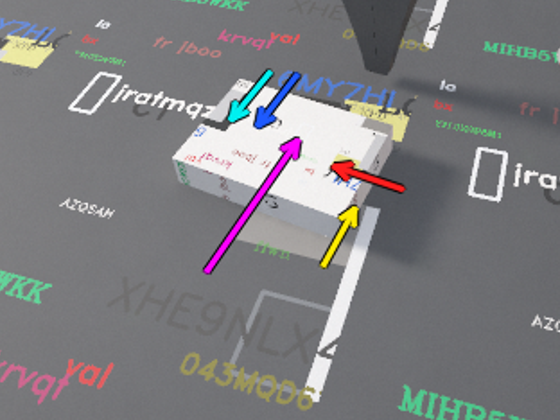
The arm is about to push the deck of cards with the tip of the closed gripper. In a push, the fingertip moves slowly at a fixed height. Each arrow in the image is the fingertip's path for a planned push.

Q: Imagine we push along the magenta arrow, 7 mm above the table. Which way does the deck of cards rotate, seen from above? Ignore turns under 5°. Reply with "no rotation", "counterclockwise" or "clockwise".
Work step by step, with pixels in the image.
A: The push goes from (207, 270) to (297, 141).
In the image, it goes mostly up.
The center of mass is at (286, 153).
The push's line passes through the center of mass.
Pushing up, through the center of mass, slides it with almost no turn.
Answer: no rotation
